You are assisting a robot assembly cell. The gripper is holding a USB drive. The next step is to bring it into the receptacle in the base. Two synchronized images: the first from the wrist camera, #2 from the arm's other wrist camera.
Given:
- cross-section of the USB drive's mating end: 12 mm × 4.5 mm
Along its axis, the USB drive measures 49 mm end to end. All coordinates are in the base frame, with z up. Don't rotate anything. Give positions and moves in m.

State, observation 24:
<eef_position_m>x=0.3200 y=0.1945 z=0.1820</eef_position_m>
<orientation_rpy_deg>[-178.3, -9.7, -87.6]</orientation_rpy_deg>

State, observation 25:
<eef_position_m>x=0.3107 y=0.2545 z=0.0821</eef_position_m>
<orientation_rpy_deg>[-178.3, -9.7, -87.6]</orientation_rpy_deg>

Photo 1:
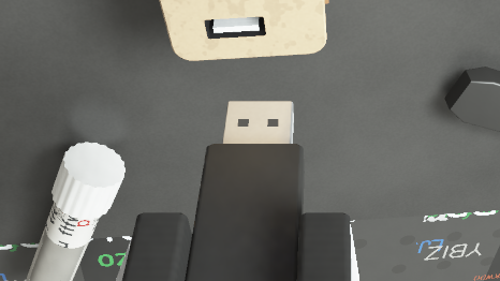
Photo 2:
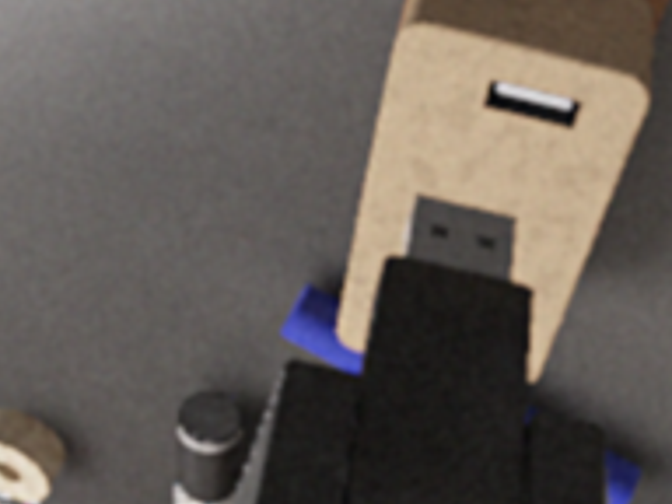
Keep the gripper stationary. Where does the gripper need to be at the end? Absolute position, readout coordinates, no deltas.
x=0.3107 y=0.2545 z=0.0821
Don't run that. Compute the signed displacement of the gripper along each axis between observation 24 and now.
x=-0.0093 y=0.0600 z=-0.0999
